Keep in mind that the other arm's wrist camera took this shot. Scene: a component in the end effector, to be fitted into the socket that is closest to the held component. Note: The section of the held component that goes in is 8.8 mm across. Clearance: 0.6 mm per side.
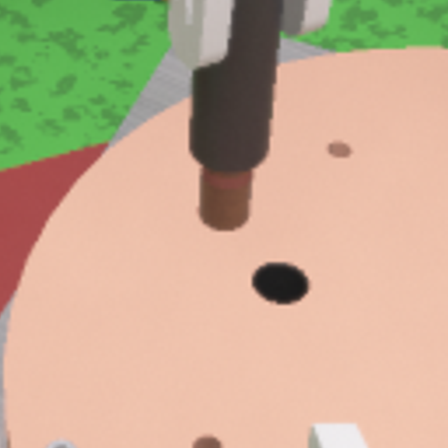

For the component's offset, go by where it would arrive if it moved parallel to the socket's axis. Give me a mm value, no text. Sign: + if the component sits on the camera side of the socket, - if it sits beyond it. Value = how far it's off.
5.5
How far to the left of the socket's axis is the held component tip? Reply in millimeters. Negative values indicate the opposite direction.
11.7
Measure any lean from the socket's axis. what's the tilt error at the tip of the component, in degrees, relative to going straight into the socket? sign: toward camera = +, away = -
+2°
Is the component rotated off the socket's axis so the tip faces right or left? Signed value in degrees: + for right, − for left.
2
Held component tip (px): (223, 214)
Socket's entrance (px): (280, 282)
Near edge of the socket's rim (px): (278, 302)
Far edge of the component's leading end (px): (226, 199)
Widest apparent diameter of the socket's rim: 54 px
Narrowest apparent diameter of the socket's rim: 39 px
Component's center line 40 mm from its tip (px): (238, 14)
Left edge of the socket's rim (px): (253, 278)
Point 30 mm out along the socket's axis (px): (302, 161)
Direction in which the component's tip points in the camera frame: [0.00, 0.71, 0.71]
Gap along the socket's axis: 20.5 mm
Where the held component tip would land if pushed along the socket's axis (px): (214, 295)
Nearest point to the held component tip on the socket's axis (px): (294, 202)
